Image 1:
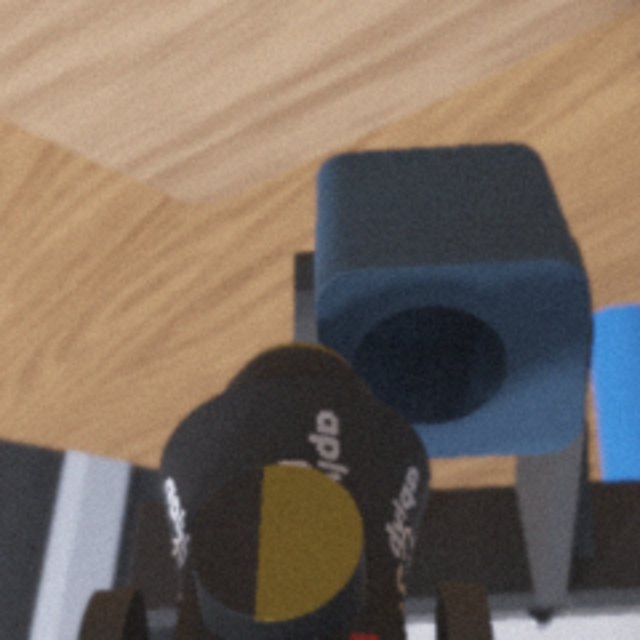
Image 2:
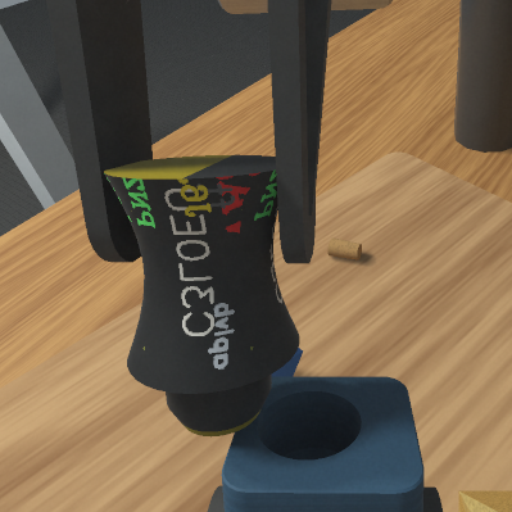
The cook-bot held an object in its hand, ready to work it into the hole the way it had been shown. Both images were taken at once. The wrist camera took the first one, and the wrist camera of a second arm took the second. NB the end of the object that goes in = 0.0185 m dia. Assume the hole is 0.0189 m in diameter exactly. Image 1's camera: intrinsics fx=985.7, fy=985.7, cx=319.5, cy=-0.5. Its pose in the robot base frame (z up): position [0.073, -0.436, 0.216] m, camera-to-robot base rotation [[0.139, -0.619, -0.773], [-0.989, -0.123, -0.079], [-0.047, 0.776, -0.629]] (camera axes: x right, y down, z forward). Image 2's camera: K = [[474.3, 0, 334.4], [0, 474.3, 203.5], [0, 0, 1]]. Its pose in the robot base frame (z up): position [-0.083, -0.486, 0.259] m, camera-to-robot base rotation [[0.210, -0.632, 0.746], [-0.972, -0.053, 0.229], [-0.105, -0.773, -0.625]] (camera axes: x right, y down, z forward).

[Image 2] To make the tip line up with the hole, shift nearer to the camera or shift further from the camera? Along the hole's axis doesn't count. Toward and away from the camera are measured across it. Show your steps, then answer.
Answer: Image 2: tip at [221, 409], hole at [309, 422]
Image 1: tip at [297, 387], hole at [429, 367]
Let g be the gap along the axis, d the offset away from image 2's camera, and s the offset to the right in image 2
s ≈ -15.7 mm
In image 2 it looks 2.9 mm out along the axis: 0.8 g + 0.59 d + 0.06 s = 2.9
In image 1 it looks 0.5 mm out along the axis: 0.7 g - 0.71 d - 0.08 s = 0.5
Solving: g = 2.3 mm, d = 3.4 mm
Answer: Nearer
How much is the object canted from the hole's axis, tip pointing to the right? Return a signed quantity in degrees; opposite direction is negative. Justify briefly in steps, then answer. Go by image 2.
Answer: Tip at [221, 409]
30 mm back along its center line: [210, 253]
If it were straight, that would be at [210, 253]
The difference has a component of 0.0 px to the right
At about 6.08 px/mm, that's 0.0 / 6.08 = 0.0 mm
Its rear end leans asin(0.0 / 30) = 0° that way
Answer: 0
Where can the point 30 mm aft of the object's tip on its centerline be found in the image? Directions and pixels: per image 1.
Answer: [291, 637]
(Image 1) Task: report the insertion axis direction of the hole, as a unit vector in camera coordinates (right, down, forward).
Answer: [0.00, -0.40, 0.91]
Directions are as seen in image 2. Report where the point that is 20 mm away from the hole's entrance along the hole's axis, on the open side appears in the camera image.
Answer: [306, 320]
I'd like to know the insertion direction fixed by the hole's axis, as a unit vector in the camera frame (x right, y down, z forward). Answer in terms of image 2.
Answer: [0.02, 0.98, 0.21]
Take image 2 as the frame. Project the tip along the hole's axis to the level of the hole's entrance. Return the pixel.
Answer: [222, 421]
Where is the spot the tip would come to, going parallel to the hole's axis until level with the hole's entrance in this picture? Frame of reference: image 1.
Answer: [297, 372]
